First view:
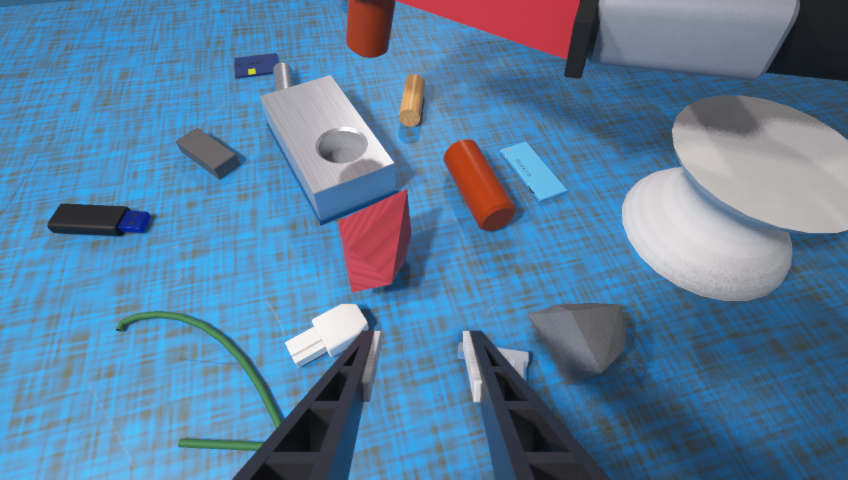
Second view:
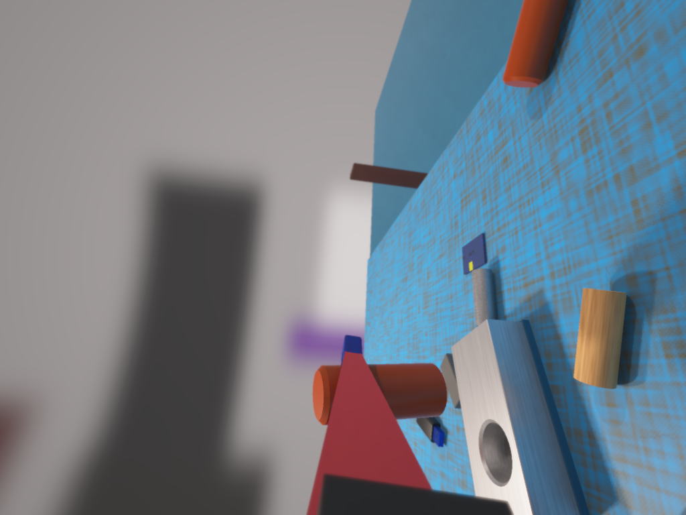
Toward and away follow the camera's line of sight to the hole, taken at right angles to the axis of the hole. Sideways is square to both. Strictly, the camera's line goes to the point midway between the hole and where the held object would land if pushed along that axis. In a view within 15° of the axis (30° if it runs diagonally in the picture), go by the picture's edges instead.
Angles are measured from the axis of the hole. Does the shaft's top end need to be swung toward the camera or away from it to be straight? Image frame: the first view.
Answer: The top end needs to be swung away from the camera.
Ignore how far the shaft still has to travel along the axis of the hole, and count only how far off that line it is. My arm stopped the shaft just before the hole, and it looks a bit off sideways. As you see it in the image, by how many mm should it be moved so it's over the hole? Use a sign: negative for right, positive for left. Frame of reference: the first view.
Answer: +20.6 mm
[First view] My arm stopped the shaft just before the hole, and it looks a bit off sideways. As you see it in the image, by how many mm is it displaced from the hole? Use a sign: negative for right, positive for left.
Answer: -20.6 mm
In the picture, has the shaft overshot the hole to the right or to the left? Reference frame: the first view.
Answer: It has overshot to the right.
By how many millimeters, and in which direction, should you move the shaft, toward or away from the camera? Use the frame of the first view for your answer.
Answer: 31.0 mm toward the camera
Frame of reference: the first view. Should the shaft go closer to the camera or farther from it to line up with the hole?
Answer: Closer
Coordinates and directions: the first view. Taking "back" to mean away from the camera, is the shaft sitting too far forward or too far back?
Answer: too far back
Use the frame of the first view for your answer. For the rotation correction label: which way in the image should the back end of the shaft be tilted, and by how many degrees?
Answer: Left, 10°
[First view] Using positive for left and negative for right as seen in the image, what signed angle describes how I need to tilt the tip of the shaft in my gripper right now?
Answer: -10°
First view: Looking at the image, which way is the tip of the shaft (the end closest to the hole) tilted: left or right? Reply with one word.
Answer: left
